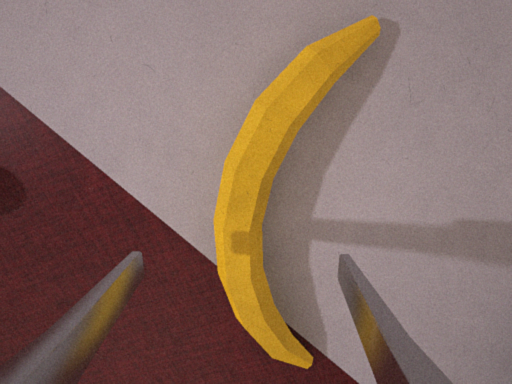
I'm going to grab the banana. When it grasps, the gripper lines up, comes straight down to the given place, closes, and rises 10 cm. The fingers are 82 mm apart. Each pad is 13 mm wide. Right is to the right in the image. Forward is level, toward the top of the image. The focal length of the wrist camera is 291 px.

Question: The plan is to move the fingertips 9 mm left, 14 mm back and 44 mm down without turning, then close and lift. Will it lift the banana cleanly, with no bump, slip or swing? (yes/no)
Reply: yes
